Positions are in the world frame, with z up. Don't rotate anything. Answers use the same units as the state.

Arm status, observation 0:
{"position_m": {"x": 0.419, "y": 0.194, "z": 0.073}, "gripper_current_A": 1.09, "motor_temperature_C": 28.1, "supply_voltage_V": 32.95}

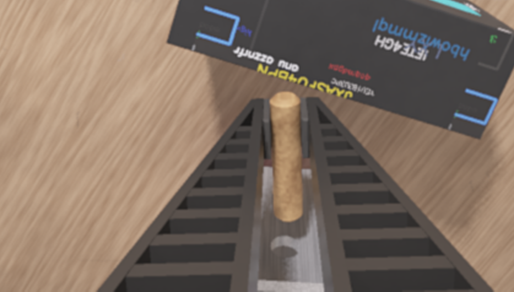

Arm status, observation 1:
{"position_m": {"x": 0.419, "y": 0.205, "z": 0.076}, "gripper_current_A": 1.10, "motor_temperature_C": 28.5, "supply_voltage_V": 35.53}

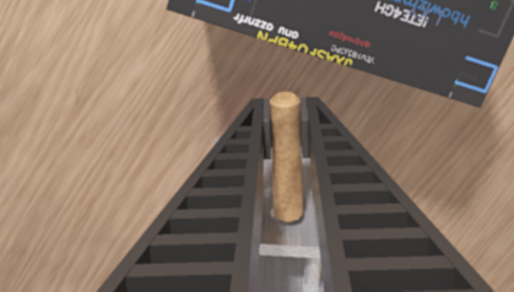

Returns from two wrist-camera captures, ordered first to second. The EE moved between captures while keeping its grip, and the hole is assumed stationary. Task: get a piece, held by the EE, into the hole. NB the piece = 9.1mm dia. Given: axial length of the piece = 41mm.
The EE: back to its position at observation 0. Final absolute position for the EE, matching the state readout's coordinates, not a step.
{"x": 0.419, "y": 0.194, "z": 0.073}
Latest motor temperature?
28.5 C
